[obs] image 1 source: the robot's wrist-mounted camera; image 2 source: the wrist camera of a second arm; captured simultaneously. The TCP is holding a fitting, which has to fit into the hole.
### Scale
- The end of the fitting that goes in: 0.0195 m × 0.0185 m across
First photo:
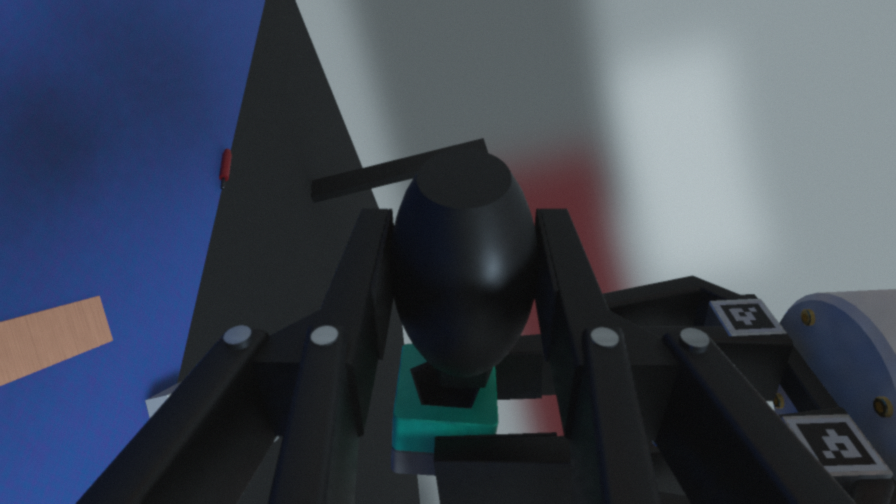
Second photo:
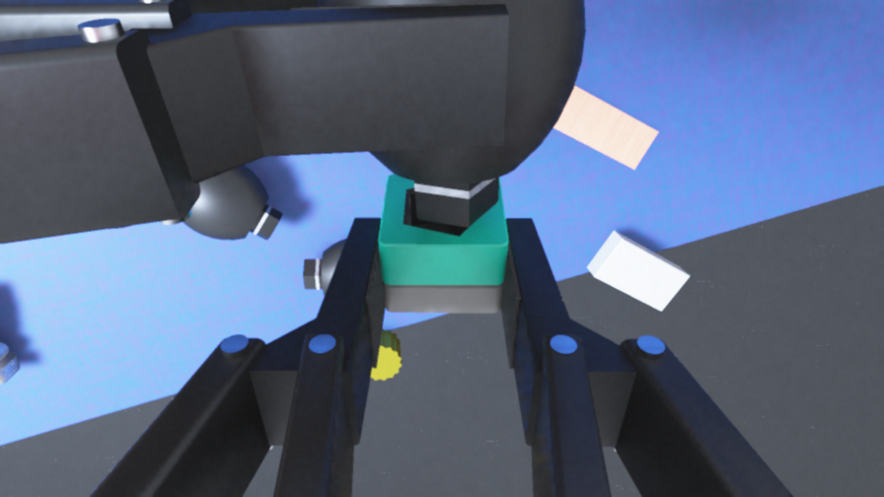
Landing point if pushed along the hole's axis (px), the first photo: [462, 375]
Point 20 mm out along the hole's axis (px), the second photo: [443, 133]
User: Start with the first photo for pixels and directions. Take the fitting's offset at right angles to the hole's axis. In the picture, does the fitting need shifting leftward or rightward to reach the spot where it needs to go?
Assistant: It needs shifting leftward.
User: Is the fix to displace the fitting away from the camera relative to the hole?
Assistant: No
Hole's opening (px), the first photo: [447, 381]
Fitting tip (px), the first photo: [463, 366]
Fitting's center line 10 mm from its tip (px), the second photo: [453, 166]
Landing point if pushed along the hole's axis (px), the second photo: [453, 217]
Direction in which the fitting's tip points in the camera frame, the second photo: [0.03, 0.80, 0.60]
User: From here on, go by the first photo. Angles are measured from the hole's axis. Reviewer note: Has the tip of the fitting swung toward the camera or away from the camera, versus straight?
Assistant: The tip has swung 2° away from the camera.
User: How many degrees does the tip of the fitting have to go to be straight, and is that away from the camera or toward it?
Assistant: 2°, toward the camera
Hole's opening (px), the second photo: [443, 206]
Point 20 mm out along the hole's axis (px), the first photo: [453, 327]
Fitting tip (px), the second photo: [454, 204]
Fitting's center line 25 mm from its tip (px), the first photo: [463, 298]
